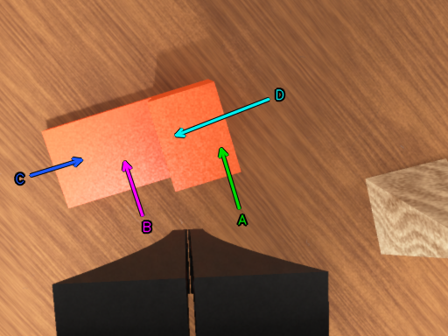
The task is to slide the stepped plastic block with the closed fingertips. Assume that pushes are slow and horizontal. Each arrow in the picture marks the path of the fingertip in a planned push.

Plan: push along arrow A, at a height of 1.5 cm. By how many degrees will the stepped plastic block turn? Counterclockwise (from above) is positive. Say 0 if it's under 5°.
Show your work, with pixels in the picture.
The push goes from (239, 208) to (221, 149).
In the picture, it goes mostly up.
The center of mass is at (165, 138).
The push's line passes right of the center of mass.
Pushing up, right of the center of mass, turns it counterclockwise.
Answer: 20
